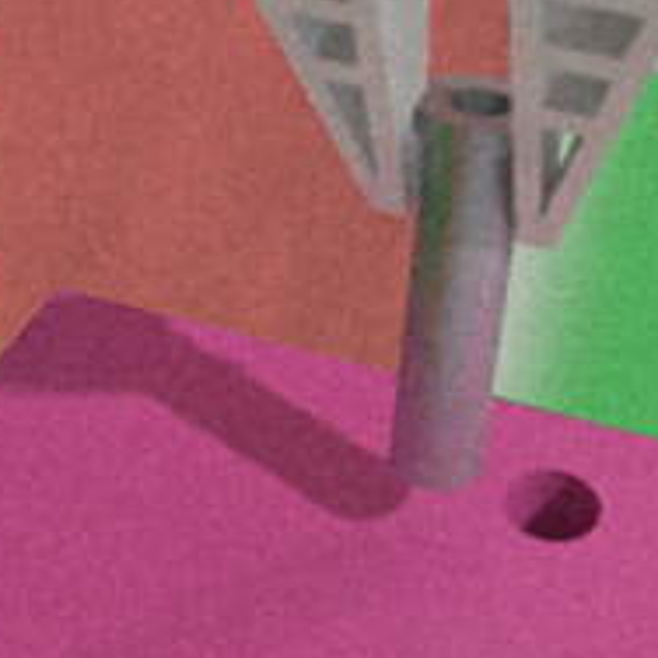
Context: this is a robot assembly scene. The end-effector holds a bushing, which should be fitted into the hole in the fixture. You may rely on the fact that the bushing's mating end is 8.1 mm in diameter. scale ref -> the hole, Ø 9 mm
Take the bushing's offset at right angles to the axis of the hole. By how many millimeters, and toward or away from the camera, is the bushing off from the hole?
4 mm toward the camera.
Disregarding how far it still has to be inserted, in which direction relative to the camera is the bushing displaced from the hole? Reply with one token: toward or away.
toward
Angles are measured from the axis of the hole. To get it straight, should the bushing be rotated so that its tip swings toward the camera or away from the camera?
Away from the camera
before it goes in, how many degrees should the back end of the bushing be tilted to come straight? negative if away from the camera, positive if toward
+8°
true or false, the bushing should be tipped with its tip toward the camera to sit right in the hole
false
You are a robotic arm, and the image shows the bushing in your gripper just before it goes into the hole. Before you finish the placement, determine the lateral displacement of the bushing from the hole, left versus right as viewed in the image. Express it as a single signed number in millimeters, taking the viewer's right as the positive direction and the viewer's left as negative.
-11 mm
